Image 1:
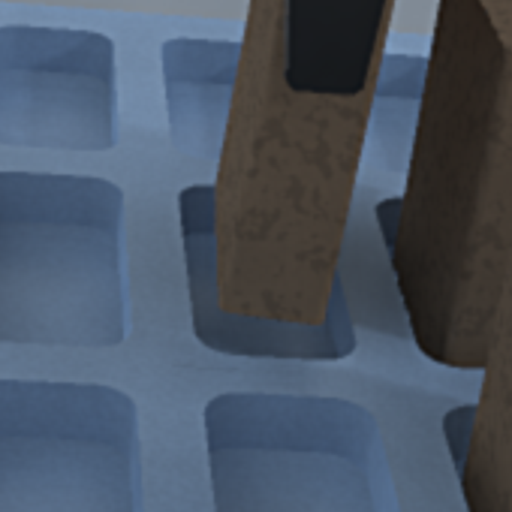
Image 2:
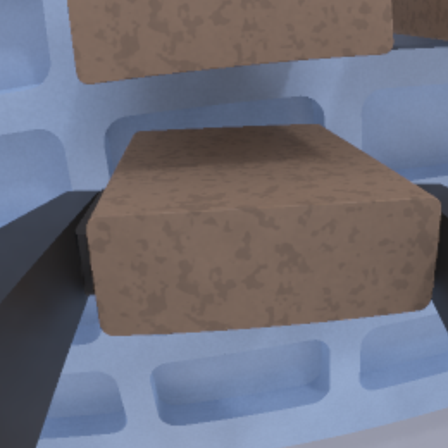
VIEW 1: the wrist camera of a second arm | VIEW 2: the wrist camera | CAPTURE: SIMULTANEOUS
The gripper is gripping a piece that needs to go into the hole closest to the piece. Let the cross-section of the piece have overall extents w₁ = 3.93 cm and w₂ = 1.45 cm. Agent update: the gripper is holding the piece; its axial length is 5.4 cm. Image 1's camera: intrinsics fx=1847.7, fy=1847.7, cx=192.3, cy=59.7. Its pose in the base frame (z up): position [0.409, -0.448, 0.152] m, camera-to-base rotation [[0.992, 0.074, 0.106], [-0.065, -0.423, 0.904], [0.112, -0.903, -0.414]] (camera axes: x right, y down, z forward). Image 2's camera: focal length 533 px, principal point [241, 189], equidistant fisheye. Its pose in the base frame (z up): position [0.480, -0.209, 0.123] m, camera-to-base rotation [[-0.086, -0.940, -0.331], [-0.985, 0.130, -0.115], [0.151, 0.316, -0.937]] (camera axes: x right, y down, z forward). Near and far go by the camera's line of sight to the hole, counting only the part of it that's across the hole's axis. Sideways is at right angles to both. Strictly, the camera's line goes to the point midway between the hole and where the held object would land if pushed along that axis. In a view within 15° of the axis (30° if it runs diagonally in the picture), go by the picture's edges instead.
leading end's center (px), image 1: [265, 250]
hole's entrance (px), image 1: [262, 265]
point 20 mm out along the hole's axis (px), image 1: [280, 144]
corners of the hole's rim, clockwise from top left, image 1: [176, 182], [317, 191], [361, 362], [196, 353]
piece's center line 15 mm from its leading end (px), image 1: [284, 157]
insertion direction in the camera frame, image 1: [-0.11, 0.90, 0.41]
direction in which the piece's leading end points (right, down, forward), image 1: [-0.17, 0.91, 0.37]
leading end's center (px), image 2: [229, 161]
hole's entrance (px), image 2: [218, 157]
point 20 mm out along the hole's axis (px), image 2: [231, 186]
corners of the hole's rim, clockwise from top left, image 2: [100, 119], [323, 93], [327, 192], [116, 220]
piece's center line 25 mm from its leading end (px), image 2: [243, 195]
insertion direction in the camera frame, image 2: [-0.15, -0.32, 0.94]
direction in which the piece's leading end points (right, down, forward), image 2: [-0.11, -0.27, 0.96]
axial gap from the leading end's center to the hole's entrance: 3.7 mm
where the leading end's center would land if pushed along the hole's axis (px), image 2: [227, 156]
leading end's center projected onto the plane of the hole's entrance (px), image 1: [262, 272]
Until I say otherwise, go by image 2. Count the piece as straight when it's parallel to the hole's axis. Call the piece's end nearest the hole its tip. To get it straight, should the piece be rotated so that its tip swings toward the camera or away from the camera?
Toward the camera
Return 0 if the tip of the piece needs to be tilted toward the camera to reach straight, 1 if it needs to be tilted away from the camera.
0
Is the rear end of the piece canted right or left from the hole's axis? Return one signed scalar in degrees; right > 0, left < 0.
-1
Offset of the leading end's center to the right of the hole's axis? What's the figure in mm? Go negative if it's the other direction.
1.7
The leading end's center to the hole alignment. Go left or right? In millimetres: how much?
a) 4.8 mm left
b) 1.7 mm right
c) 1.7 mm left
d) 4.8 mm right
c
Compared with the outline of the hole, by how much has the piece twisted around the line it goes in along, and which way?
Clockwise, 4°.
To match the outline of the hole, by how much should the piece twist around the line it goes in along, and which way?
Anticlockwise, 4°.
